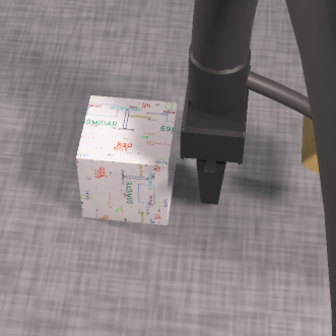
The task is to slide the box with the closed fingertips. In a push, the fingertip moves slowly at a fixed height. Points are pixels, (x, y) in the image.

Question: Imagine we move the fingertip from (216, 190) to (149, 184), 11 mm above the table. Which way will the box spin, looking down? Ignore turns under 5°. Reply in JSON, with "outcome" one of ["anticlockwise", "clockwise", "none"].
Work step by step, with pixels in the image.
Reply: In the image, it goes mostly left.
The center of mass is at (129, 160). Projected to the push's height, it's at (130, 182).
The push's line passes through the center of mass.
Pushing left, through the center of mass, slides it with almost no turn.
Answer: {"outcome": "none"}
